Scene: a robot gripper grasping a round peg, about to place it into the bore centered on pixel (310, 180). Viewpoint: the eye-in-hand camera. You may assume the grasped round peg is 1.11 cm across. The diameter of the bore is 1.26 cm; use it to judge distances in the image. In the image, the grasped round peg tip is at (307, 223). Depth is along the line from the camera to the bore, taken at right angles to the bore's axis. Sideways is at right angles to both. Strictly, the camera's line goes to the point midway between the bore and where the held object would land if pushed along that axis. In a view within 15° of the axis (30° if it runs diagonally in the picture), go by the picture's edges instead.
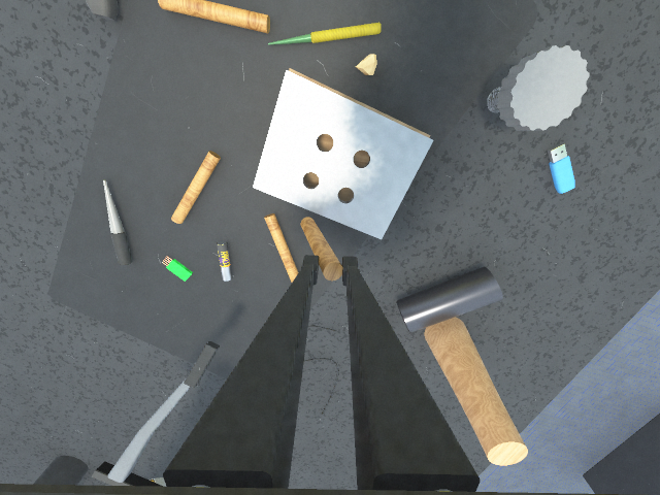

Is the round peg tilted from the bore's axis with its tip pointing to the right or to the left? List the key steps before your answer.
Tip at (307, 223)
50 mm back along its center line: (321, 248)
If it were straight, that would be at (298, 248)
The difference has a component of 20.5 px to the right
At about 1.59 px/mm, that's 20.5 / 1.59 = 12.9 mm
Its rear end leans asin(12.9 / 50) = 15° that way, so its tip points to the left
So: Left
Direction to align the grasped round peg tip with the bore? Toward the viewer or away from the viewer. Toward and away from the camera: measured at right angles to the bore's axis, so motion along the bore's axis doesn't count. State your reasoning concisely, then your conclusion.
Tip at (307, 223), bore at (310, 180)
Gap along the axis ≈ 2.7 mm
Pushed straight in, it lands at (308, 222)
Its miss has a component of 39.0 px away from the viewer
Scale that way ≈ 1.24 px/mm
Offset = 39.0 / 1.24 = 31.5 mm
So: Toward
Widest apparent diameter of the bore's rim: 17 px
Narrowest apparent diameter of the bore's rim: 16 px
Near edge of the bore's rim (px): (314, 173)
